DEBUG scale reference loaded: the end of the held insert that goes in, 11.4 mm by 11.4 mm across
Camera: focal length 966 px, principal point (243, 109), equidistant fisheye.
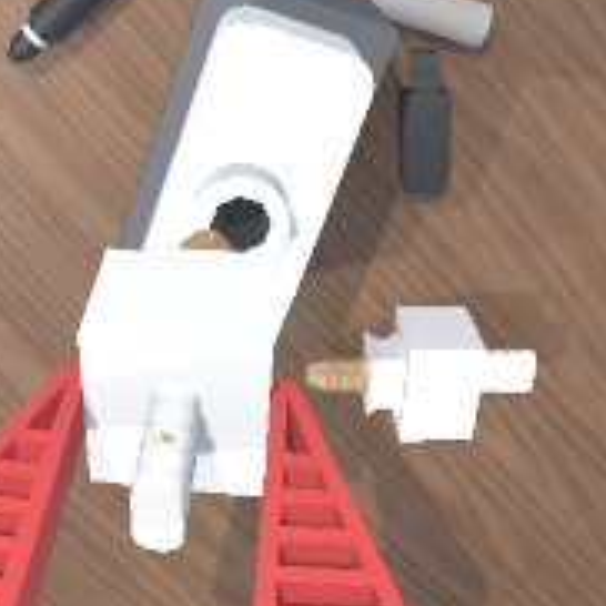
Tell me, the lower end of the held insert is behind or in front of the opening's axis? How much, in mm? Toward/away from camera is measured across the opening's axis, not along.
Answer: in front, 0.6 mm
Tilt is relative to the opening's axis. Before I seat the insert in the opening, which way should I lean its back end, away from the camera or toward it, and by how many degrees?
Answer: Toward the camera, by 10 degrees.
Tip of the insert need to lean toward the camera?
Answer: No
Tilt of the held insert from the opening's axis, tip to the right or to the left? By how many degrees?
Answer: right, 4 degrees
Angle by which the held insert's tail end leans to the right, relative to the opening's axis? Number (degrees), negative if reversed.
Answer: -4
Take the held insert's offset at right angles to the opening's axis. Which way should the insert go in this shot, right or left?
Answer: It should go right.
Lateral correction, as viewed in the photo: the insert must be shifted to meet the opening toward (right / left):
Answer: Right
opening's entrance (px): (240, 224)
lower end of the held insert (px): (208, 242)
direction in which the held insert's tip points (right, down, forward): [0.07, -0.42, 0.90]
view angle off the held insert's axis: 34 degrees
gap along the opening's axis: 11.5 mm
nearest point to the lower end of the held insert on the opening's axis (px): (241, 245)
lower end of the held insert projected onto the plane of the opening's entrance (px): (209, 221)
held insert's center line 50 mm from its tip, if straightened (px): (199, 365)
